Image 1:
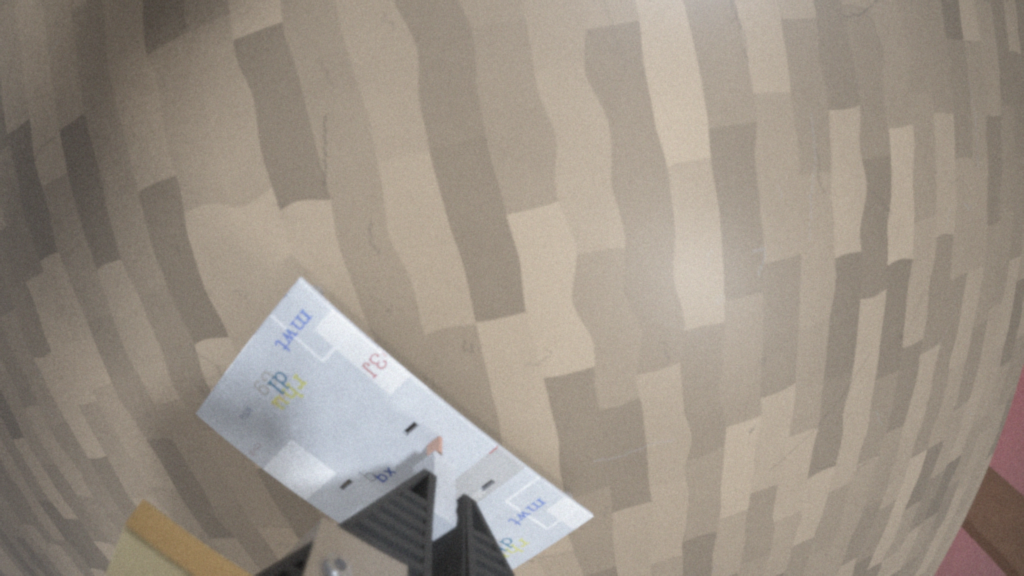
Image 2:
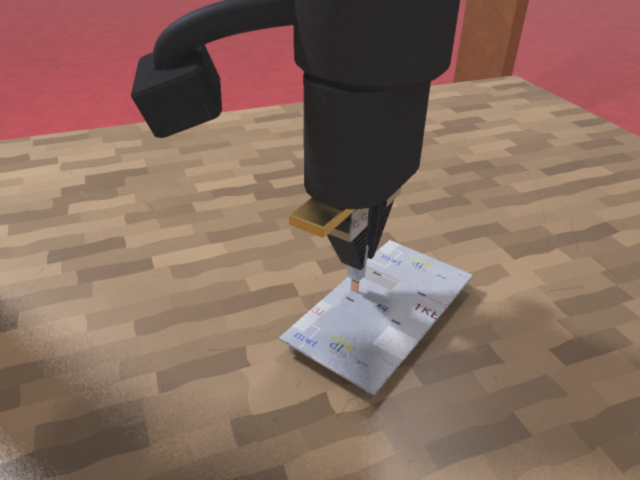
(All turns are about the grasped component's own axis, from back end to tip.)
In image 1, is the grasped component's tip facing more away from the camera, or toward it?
Away

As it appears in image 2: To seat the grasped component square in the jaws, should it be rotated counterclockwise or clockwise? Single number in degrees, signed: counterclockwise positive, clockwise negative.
5

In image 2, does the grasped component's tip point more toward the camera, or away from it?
Away
